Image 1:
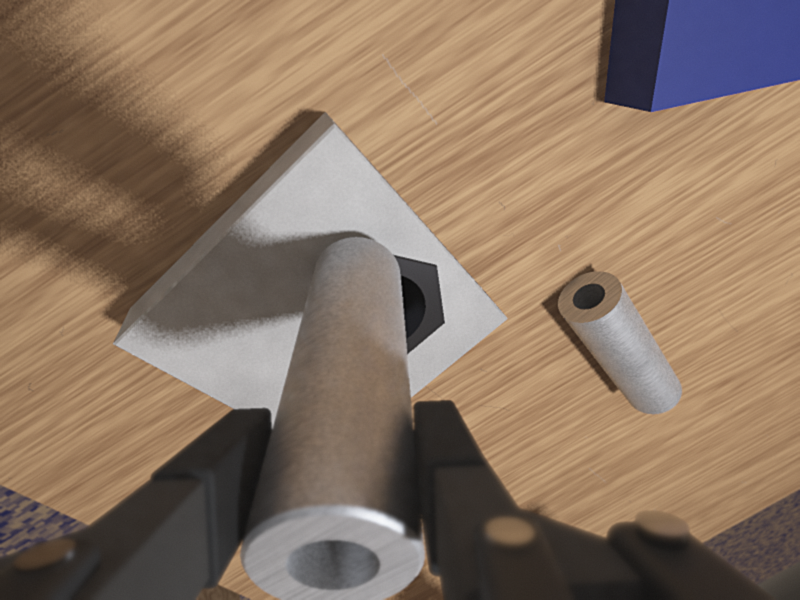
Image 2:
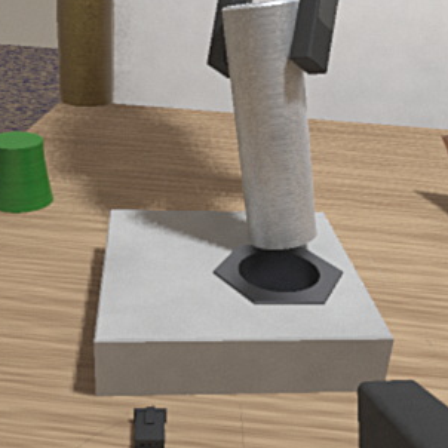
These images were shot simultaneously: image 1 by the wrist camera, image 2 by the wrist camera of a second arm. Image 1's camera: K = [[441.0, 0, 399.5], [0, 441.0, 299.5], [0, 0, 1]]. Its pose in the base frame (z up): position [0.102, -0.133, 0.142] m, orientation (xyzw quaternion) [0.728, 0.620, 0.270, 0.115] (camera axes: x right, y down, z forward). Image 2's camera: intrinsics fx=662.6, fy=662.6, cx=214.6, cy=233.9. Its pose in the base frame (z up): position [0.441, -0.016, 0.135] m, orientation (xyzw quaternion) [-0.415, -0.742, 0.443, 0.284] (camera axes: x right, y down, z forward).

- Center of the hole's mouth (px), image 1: [383, 312]
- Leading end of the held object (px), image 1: [357, 276]
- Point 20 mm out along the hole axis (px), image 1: [395, 340]
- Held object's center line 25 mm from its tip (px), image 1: [354, 313]
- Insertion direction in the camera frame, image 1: [-0.25, -0.50, 0.83]
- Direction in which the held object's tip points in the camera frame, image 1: [-0.04, -0.53, 0.85]
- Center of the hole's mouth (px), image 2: [278, 270]
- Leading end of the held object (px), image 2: [282, 236]
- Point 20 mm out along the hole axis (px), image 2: [283, 229]
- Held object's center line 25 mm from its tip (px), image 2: [277, 185]
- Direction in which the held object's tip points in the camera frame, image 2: [0.13, 0.93, 0.34]
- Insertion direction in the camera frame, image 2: [-0.05, 0.89, 0.45]
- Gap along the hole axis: 5.3 mm
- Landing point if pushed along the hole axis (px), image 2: [281, 246]
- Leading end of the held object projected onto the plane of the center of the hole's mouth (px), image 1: [355, 270]

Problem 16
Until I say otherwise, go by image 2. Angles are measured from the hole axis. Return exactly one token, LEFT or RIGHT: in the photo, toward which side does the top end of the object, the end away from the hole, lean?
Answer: LEFT

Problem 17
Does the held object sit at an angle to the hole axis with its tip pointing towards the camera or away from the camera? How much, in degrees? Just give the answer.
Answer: 5.1 degrees towards

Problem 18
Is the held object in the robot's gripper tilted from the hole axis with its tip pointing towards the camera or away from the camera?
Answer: Towards

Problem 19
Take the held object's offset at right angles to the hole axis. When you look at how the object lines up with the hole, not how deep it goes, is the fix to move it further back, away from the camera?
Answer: No

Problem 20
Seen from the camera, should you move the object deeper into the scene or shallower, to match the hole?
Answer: Shallower

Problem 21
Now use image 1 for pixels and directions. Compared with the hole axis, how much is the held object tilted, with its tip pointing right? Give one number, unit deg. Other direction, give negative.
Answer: 11.8
